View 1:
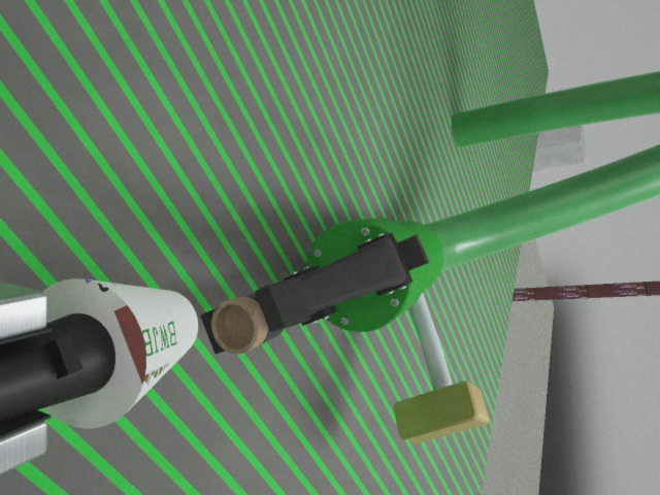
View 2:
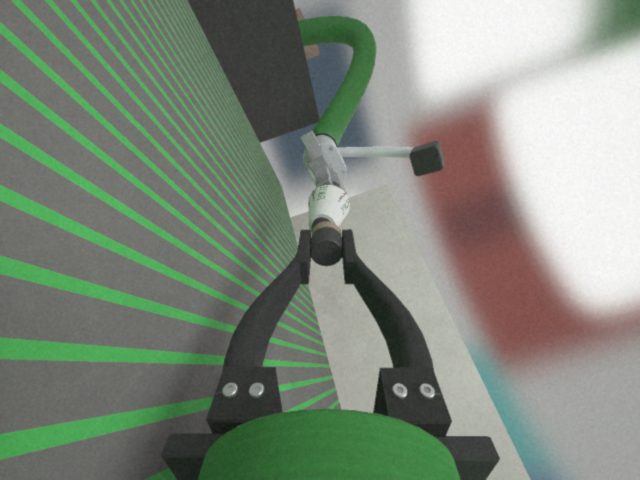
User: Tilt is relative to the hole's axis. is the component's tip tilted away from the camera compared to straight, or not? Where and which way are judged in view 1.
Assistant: yes
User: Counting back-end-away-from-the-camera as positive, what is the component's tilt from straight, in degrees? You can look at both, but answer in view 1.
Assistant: -8.1 degrees
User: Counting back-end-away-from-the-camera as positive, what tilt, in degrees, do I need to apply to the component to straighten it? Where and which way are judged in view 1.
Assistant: 8.1 degrees
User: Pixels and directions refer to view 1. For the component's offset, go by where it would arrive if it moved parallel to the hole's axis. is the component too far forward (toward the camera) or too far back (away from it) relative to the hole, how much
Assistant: too far back, 5 mm
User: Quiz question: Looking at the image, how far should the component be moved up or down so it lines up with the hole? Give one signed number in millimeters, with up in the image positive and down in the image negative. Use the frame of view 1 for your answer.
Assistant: -9 mm
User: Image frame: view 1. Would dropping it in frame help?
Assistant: Yes
